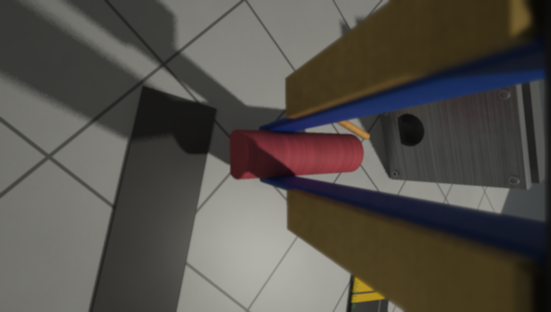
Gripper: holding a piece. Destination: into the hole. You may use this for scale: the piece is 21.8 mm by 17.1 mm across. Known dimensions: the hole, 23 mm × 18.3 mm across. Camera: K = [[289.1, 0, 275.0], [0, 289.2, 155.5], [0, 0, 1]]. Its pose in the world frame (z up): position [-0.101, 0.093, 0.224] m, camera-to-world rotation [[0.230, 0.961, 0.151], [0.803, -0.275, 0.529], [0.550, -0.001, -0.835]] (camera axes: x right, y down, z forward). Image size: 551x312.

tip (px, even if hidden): (348, 153)
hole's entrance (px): (407, 130)
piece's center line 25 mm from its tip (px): (315, 153)
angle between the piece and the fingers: 74°
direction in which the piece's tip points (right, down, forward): [0.83, -0.01, 0.56]
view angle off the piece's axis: 42°
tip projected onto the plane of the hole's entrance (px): (412, 127)
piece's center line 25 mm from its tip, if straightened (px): (316, 165)
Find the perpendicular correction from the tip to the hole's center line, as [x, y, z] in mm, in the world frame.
[1.9, 0.0, -4.3]
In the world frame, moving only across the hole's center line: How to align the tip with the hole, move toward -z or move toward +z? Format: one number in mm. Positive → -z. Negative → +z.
4.3
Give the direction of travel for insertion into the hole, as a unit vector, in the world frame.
[0.00, 1.00, 0.00]
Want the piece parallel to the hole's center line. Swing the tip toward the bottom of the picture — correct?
no
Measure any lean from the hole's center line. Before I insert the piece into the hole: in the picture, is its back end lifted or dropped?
Lifted
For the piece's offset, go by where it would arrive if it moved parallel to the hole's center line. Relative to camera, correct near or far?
Far
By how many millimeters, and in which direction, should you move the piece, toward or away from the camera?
4.7 mm away from the camera
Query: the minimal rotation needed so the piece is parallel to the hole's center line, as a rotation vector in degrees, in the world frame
[0, 0, 15]
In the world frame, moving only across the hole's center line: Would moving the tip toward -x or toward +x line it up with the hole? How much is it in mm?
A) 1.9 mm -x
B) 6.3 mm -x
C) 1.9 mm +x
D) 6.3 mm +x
C
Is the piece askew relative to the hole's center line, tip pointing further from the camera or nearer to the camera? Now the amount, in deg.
5° further
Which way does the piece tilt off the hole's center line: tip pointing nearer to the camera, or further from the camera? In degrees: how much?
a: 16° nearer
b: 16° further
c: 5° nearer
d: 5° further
d
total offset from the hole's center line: 4.7 mm
